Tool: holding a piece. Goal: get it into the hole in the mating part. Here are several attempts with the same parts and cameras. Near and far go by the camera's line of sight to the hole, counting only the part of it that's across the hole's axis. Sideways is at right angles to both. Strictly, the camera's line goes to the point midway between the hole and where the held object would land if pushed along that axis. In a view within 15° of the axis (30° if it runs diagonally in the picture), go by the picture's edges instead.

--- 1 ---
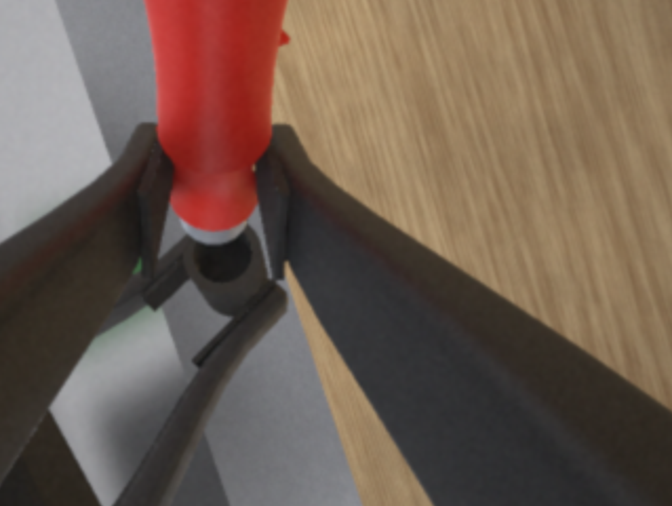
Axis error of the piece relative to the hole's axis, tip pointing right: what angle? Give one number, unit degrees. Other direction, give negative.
-10
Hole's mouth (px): (222, 252)
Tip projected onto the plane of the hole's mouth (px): (231, 258)
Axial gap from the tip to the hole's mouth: 26.6 mm

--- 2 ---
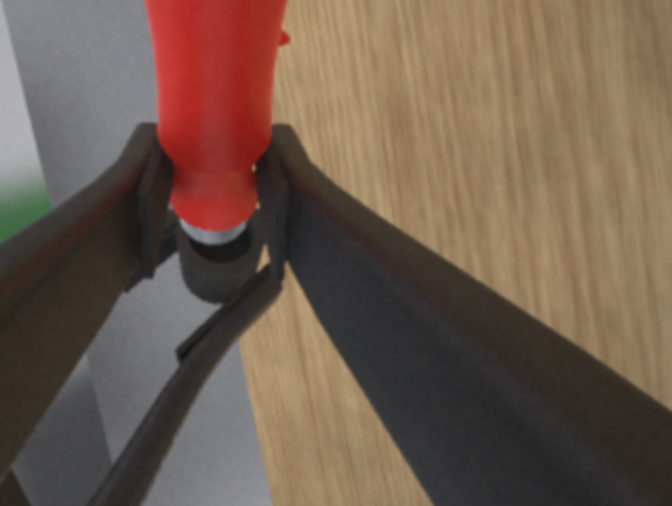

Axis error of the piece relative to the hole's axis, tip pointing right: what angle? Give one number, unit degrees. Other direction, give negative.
1
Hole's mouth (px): (221, 229)
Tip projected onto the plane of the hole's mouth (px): (213, 232)
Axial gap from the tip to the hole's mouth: 10.2 mm

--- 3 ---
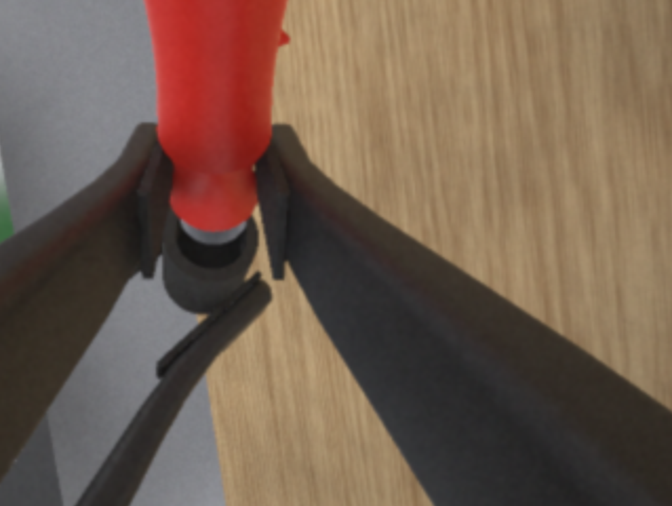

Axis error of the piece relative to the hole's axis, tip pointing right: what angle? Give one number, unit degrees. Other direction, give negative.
5
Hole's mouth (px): (211, 233)
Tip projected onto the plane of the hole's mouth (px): (211, 222)
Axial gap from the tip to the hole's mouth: 4.6 mm

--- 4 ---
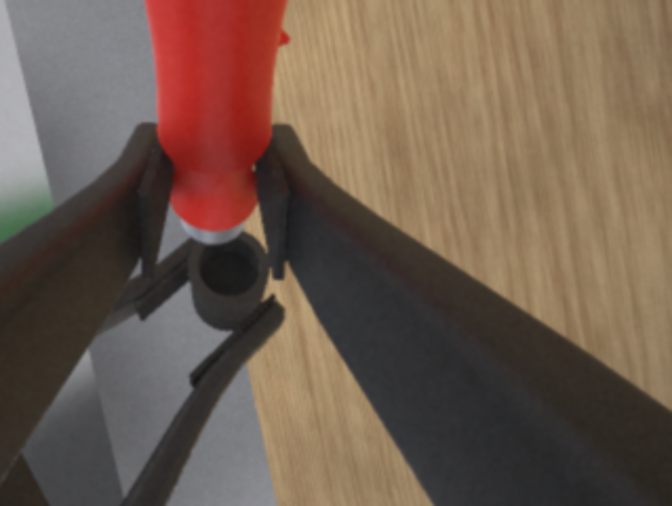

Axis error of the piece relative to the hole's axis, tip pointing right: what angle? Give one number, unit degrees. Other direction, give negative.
0
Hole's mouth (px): (229, 265)
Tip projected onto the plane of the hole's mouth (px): (213, 259)
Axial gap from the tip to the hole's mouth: 26.0 mm

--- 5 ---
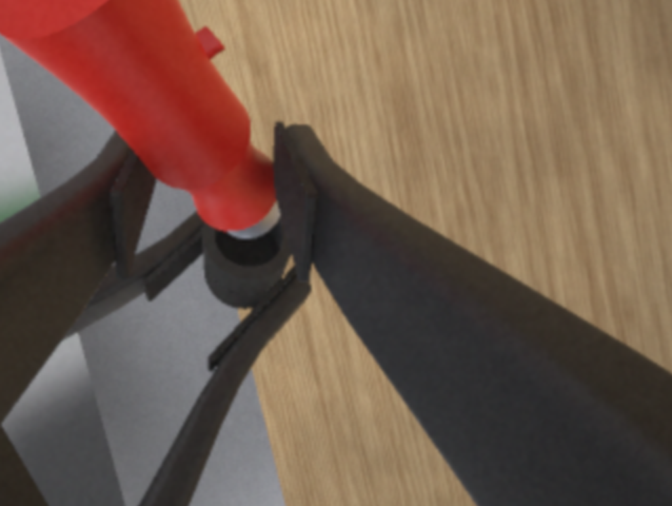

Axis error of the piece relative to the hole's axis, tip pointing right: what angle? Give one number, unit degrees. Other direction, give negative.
19
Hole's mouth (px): (248, 232)
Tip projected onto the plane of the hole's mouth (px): (246, 225)
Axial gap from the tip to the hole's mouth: 9.6 mm

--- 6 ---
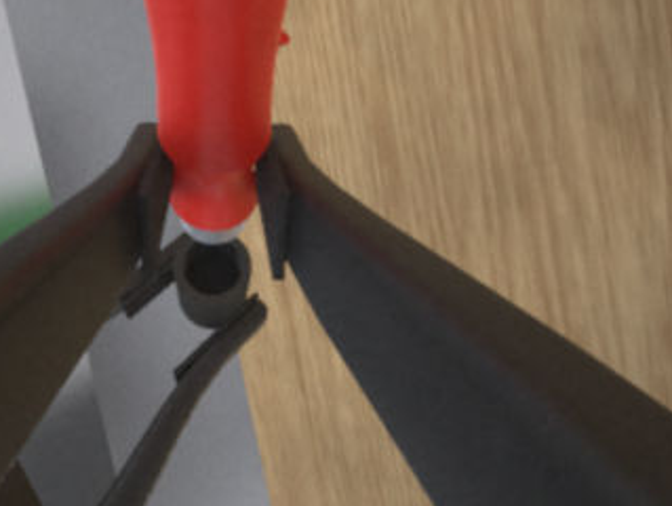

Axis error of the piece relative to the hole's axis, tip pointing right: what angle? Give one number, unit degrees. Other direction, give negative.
0
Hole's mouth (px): (212, 265)
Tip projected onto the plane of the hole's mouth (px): (213, 263)
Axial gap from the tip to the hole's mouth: 29.3 mm

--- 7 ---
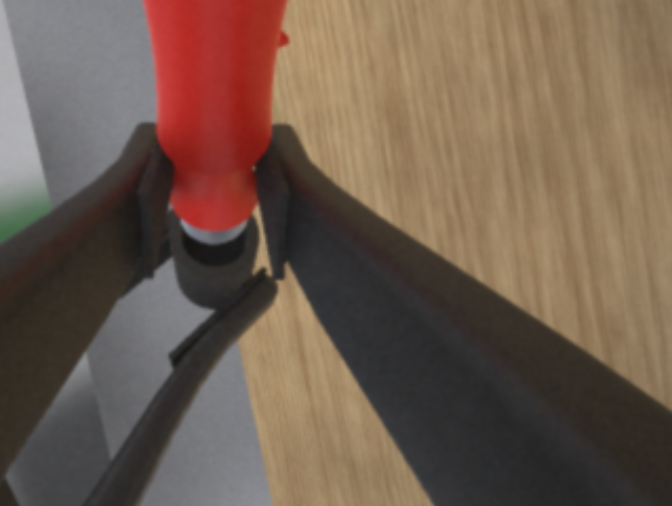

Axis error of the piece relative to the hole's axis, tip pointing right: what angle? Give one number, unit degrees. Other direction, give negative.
0
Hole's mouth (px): (214, 233)
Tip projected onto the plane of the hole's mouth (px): (213, 233)
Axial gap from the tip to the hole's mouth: 10.5 mm

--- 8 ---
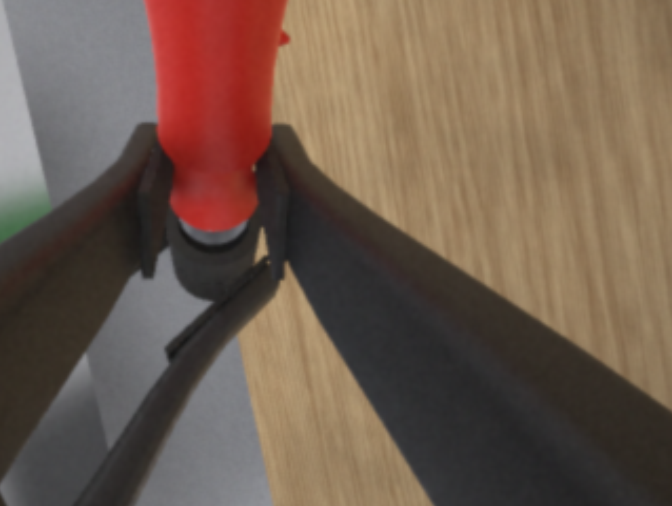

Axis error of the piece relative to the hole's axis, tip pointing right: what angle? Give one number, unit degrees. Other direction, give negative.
0
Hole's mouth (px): (213, 219)
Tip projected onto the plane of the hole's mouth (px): (213, 219)
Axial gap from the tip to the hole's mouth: 3.0 mm
